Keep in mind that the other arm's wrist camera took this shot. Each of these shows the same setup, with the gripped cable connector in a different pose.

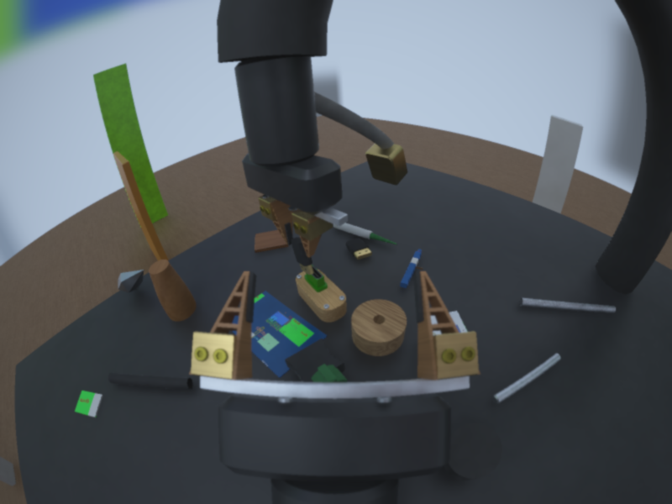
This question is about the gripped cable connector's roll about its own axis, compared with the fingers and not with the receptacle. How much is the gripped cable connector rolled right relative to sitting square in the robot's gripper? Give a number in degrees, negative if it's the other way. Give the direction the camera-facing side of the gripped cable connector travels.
-13.1

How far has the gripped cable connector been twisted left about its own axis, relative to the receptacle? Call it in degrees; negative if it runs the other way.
1.2

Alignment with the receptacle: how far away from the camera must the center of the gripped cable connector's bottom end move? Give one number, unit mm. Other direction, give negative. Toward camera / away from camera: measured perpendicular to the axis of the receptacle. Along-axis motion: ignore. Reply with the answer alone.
3

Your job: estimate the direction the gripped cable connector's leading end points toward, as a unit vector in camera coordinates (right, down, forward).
[0.24, 0.90, 0.38]

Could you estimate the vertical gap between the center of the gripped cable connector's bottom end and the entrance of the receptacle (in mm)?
5 mm

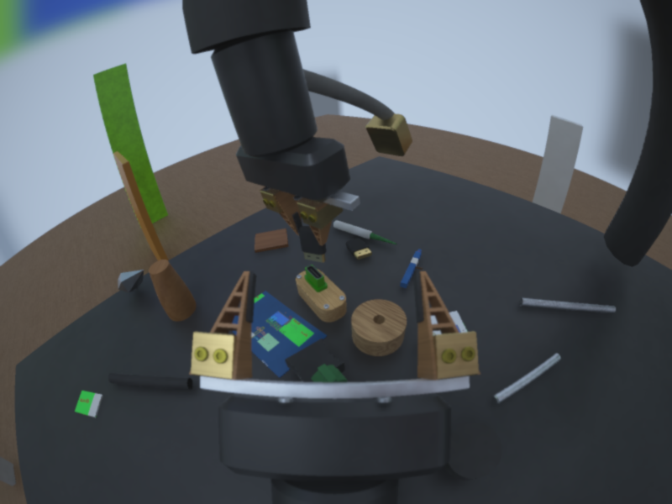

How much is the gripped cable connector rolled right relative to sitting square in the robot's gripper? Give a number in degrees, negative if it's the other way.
20.7

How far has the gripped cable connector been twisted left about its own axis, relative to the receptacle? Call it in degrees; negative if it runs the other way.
-34.6

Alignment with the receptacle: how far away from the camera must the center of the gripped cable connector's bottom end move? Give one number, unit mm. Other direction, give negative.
5

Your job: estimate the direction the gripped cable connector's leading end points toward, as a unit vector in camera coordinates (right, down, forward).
[0.07, 0.79, 0.61]

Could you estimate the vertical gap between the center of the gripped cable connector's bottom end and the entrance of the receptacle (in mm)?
18 mm

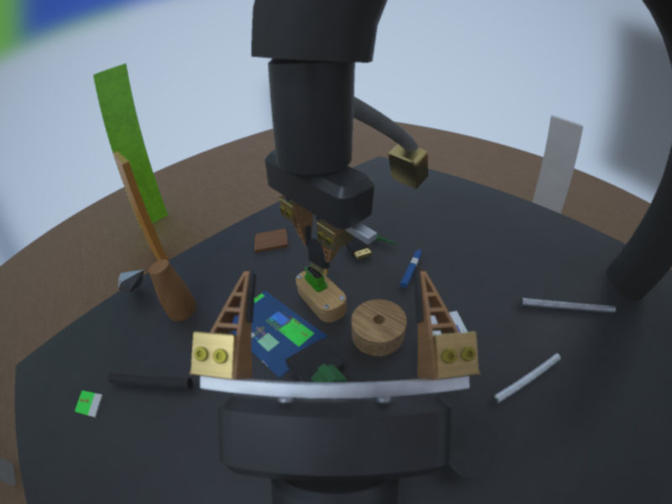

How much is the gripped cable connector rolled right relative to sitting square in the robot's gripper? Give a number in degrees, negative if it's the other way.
6.3

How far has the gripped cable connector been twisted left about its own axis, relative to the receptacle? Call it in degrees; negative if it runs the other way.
-16.0

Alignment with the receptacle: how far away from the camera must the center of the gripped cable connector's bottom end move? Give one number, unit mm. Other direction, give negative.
0

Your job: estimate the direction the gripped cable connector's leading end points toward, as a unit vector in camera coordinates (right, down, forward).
[-0.01, 0.72, 0.69]

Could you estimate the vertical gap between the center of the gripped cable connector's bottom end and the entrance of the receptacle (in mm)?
2 mm

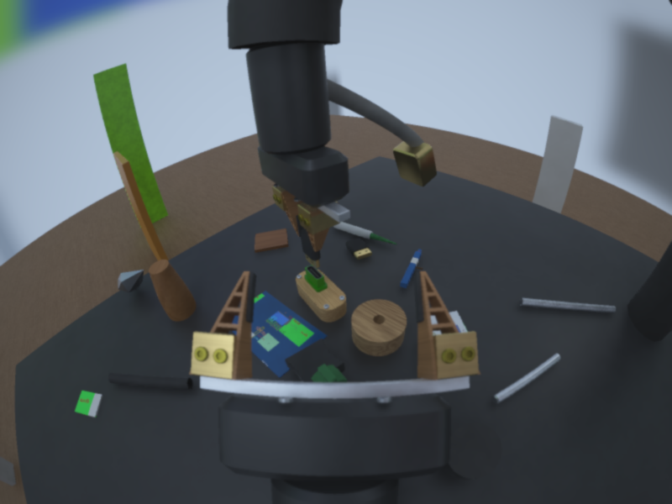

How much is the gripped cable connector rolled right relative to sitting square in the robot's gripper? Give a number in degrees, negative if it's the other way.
0.0

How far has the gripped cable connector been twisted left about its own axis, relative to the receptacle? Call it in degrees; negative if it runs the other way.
0.0

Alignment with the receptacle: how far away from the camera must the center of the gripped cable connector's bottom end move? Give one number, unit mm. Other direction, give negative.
0

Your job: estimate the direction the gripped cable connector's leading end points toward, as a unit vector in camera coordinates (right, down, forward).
[0.07, 0.79, 0.61]

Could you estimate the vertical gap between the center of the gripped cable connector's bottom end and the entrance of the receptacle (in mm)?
11 mm

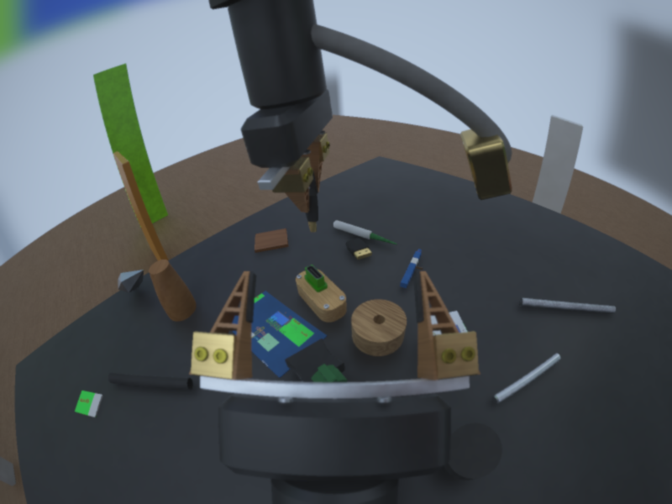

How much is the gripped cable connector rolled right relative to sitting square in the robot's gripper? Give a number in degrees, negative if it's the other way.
26.5

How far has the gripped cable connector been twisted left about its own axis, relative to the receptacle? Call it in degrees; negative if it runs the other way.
22.4

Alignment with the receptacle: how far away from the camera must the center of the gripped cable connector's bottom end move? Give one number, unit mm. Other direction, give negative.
-2

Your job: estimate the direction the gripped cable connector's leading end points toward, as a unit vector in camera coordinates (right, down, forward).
[0.00, 0.87, 0.50]

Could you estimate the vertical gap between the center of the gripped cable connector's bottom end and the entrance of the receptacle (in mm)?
45 mm

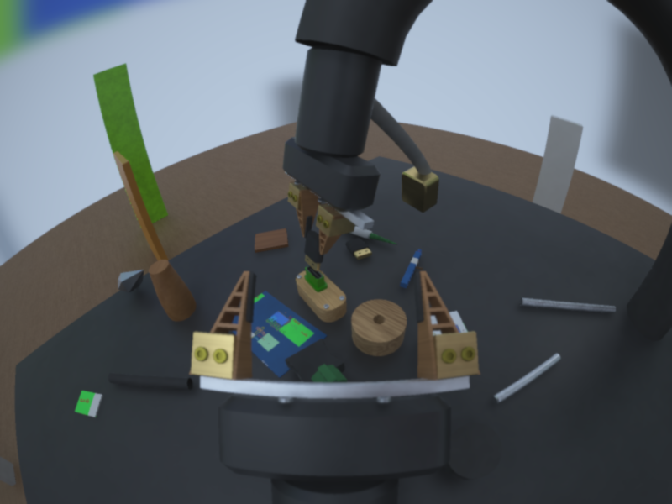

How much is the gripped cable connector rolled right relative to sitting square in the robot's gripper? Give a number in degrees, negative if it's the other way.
2.6

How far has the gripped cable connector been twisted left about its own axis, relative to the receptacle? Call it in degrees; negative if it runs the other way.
-3.7

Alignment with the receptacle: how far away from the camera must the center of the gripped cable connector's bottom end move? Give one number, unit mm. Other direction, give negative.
-1

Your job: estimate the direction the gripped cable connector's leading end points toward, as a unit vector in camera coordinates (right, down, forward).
[-0.16, 0.81, 0.56]

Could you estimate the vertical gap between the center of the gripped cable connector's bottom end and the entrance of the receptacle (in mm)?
7 mm

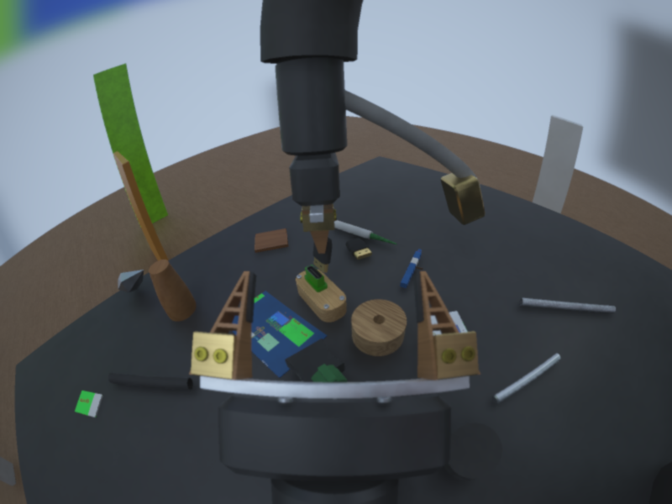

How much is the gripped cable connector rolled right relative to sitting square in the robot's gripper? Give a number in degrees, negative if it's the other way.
31.7

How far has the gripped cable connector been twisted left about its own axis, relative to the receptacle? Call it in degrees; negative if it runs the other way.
0.4

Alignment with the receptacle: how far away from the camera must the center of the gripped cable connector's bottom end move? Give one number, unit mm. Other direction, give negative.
-3

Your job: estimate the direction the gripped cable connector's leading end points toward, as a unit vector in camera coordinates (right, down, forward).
[-0.11, 0.89, 0.45]

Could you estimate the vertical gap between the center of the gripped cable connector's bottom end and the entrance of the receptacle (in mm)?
2 mm

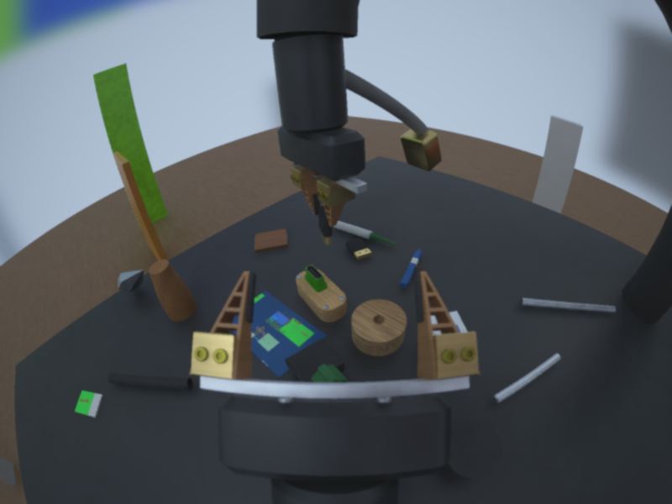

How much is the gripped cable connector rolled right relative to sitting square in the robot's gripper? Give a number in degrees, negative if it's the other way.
-18.0

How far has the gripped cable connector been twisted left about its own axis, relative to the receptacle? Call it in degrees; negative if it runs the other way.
18.0

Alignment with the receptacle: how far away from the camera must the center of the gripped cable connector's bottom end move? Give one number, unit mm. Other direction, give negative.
-24

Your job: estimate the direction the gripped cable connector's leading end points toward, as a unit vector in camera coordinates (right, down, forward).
[0.00, 0.74, 0.67]

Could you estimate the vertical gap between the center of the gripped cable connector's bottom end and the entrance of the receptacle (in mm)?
18 mm
